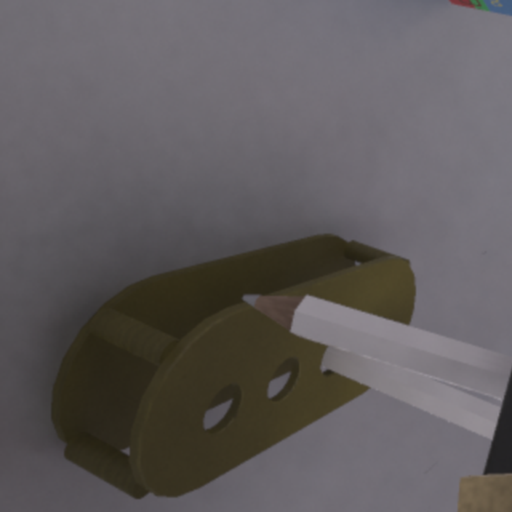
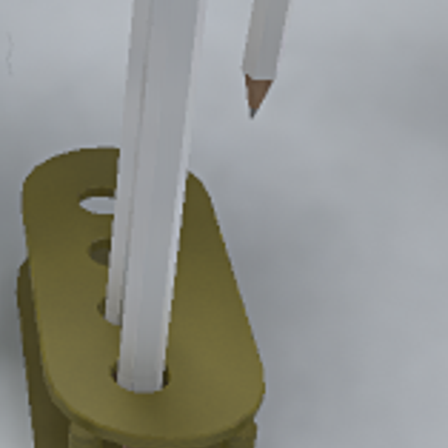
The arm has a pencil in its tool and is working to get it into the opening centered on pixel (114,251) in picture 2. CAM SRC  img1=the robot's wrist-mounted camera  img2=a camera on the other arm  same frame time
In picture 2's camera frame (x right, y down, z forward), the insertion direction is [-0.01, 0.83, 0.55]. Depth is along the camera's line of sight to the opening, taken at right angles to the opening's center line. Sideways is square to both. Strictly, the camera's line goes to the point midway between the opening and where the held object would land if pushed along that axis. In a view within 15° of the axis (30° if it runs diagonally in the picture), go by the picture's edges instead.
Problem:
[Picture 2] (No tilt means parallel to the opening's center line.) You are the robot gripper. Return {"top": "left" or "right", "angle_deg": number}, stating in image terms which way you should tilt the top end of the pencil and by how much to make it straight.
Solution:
{"top": "left", "angle_deg": 1.7}

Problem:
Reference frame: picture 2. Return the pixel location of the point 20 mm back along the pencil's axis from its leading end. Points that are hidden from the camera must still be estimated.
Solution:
(268, 31)

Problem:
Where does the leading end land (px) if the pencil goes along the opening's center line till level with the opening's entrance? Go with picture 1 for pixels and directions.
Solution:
(201, 279)

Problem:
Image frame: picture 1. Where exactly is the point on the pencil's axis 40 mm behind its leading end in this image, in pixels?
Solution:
(458, 363)

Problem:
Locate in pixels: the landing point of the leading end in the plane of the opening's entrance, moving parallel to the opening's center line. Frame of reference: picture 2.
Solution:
(245, 163)

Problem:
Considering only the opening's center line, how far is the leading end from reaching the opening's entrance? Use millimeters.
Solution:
10.0 mm

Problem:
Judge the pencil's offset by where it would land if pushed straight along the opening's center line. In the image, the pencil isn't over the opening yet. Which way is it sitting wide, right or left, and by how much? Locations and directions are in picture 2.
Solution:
Right, 21.3 mm

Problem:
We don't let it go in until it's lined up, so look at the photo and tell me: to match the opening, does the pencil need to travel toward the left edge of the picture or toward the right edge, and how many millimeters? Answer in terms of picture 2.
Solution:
Toward the left edge, 21.3 mm

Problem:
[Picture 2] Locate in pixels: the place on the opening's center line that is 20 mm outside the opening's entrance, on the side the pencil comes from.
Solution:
(124, 153)

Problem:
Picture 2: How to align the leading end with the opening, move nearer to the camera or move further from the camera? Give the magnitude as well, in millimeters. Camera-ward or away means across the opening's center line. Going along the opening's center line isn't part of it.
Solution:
Nearer, 34.5 mm

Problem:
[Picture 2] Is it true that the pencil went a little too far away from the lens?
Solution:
Yes

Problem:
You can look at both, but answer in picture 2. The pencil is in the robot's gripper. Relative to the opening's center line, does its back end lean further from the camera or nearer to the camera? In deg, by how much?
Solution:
Nearer, 10.3°

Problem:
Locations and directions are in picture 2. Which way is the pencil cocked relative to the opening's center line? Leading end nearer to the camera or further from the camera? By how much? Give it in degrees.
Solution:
Further, 10.3°

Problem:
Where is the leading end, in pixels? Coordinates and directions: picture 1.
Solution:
(243, 297)

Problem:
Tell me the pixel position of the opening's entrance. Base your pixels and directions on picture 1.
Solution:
(285, 379)

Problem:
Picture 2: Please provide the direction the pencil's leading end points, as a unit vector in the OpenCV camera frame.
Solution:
[0.00, 0.72, 0.70]

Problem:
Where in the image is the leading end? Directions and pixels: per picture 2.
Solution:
(251, 117)

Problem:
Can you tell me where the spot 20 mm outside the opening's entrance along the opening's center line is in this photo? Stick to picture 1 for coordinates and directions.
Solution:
(361, 414)

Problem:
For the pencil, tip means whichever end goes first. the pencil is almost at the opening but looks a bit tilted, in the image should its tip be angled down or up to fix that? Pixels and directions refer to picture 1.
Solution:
its tip should be angled up.

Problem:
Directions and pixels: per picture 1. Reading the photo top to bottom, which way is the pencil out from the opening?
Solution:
Toward the top

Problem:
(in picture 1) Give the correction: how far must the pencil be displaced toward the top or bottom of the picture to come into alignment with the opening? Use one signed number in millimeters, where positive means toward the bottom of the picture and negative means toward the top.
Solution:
+10.0 mm
